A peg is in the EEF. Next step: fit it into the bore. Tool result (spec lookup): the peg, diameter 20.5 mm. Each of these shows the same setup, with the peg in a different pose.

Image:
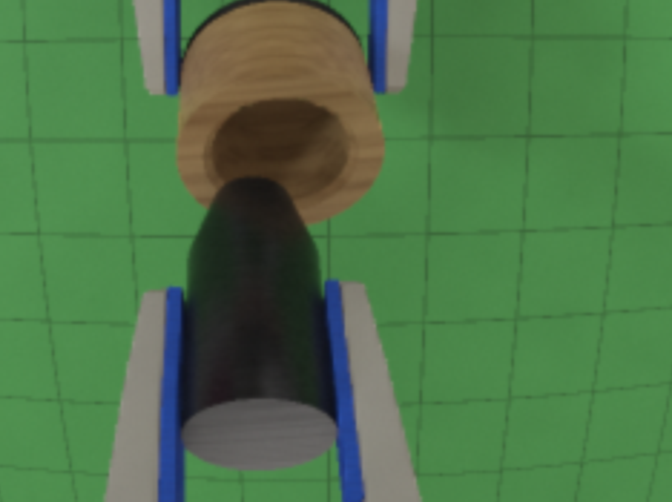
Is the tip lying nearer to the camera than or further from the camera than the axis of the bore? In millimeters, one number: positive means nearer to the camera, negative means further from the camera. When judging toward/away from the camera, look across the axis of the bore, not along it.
-5
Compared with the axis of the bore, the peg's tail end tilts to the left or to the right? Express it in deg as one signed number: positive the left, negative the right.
+1
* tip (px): [252, 205]
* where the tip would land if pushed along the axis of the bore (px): [251, 182]

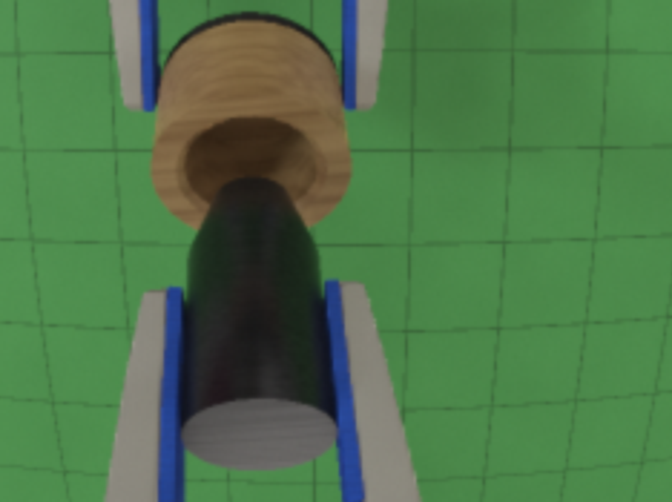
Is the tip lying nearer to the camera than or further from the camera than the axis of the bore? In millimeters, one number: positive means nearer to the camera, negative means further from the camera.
0
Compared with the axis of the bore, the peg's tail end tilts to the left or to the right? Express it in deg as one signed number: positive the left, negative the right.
0
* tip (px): [252, 205]
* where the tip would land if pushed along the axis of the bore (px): [251, 173]

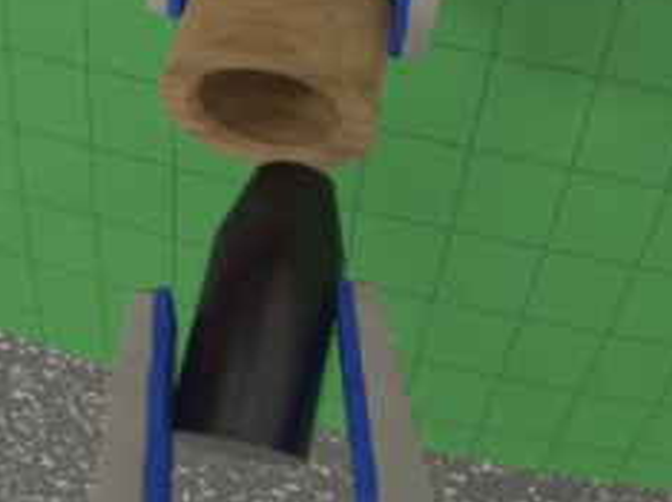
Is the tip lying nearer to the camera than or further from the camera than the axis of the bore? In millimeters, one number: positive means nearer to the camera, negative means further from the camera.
-6
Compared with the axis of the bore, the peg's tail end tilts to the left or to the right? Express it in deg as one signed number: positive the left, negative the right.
0
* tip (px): [294, 181]
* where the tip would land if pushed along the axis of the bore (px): [302, 143]

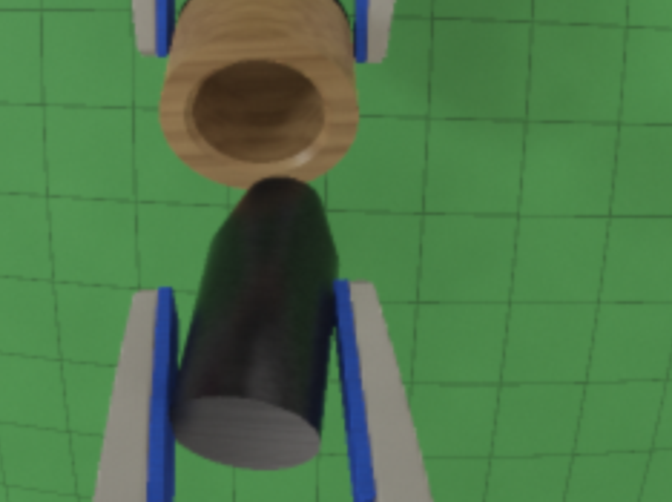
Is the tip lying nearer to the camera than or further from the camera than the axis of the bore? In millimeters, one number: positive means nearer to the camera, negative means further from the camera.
-6
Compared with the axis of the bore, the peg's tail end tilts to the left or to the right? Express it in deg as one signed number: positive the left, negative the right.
+6
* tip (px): [283, 204]
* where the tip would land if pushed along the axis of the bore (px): [284, 147]
